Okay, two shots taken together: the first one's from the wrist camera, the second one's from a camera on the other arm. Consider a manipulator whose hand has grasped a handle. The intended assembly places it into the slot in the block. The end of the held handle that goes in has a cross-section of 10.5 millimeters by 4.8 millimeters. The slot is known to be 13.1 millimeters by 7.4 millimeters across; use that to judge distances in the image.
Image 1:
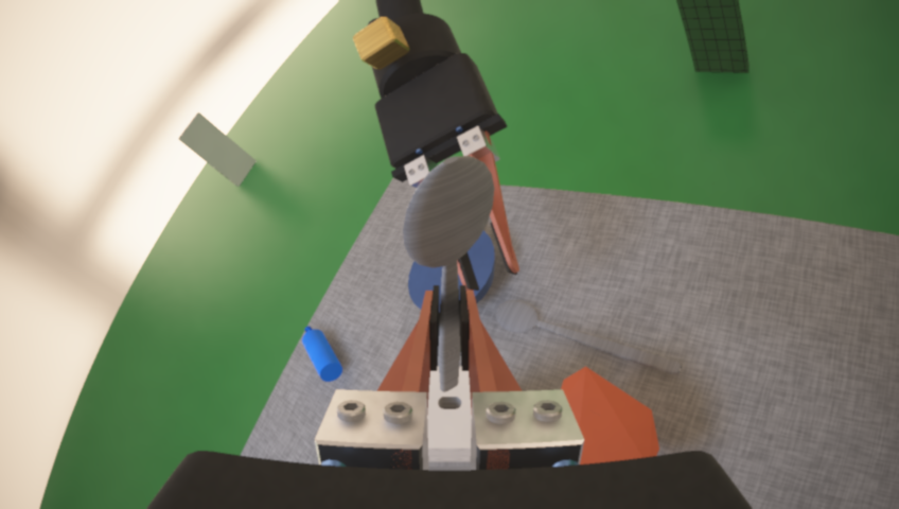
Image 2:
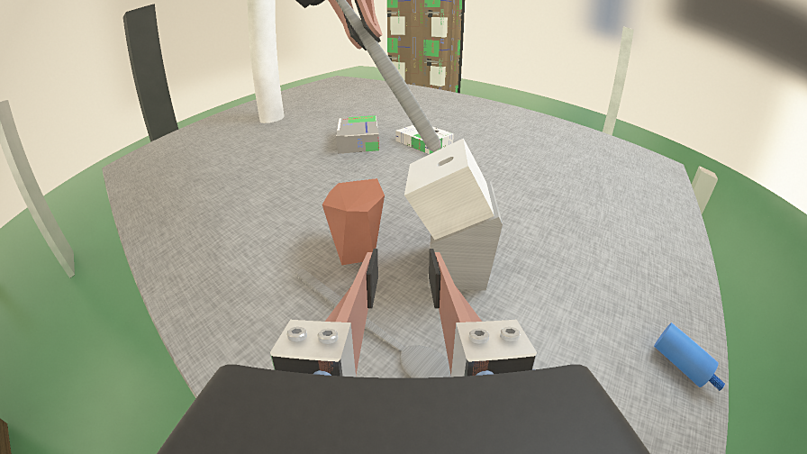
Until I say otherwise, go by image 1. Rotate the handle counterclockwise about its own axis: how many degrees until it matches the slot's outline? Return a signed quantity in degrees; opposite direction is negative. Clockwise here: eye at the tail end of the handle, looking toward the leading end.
-31
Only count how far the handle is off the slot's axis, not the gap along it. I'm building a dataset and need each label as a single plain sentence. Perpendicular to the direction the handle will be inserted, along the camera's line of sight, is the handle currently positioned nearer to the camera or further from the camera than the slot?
It is positioned further from the camera.
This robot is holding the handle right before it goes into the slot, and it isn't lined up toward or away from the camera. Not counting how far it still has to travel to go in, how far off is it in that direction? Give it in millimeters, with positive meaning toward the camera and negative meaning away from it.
-4.7 mm
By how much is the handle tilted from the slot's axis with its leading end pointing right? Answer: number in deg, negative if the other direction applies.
0
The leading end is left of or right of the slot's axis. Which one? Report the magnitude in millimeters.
0.3 mm left
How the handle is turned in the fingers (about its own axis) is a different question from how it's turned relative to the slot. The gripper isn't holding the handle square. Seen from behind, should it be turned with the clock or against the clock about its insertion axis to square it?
It should be turned with the clock.
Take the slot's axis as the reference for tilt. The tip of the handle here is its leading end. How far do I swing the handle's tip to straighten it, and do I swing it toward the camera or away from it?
2°, toward the camera
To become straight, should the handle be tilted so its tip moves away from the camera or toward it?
It should be tilted so its tip moves toward the camera.
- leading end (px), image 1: [449, 387]
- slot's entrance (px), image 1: [449, 402]
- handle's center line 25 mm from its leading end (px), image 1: [449, 371]
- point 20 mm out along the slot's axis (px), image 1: [449, 391]
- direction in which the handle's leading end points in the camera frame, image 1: [0.00, 0.57, 0.82]
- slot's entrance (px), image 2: [445, 161]
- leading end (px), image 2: [437, 149]
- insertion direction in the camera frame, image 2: [0.52, 0.71, 0.48]
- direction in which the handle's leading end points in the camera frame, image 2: [0.52, 0.72, 0.46]
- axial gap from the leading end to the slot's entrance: 12.5 mm
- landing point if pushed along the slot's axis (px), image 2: [445, 164]
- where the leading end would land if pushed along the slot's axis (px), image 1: [449, 394]
